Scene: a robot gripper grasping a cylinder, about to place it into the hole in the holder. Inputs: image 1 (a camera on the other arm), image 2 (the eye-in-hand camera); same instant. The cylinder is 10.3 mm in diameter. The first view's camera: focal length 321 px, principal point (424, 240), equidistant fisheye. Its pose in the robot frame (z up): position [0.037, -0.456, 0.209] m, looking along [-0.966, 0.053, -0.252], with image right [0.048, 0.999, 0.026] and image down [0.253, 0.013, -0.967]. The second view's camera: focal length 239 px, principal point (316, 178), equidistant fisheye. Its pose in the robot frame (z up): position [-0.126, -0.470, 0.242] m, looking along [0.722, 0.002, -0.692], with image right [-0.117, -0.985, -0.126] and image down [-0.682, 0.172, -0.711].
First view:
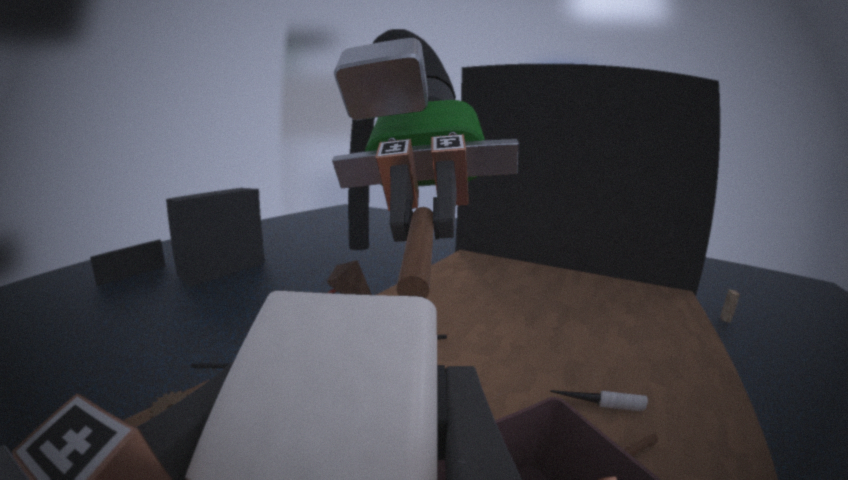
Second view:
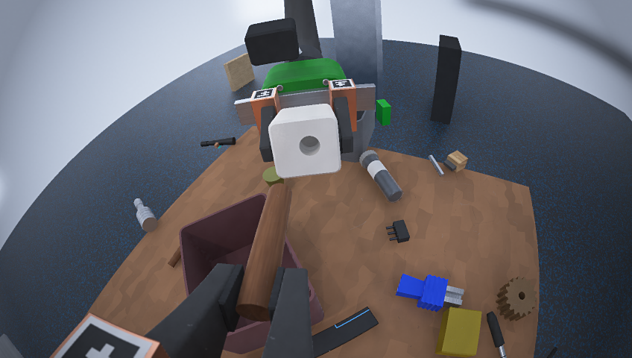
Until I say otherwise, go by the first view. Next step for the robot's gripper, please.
Swing the cylinder's tail end 3 degrees left and 4 degrees toward the camera, pivoting on its tip. Shift the cylinder 15 mm left and 7 mm toward the camera. Then slide it straight in.
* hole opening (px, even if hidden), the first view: (345, 338)
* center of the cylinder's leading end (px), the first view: (412, 289)
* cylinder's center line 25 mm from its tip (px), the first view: (418, 250)
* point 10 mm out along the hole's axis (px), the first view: (353, 308)
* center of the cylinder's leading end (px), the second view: (280, 193)
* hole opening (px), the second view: (309, 145)
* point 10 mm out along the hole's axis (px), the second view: (309, 152)
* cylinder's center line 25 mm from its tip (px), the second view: (271, 233)
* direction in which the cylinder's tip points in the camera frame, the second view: [0.01, -0.51, 0.86]
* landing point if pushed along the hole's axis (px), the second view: (286, 166)
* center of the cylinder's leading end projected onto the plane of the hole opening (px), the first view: (407, 367)
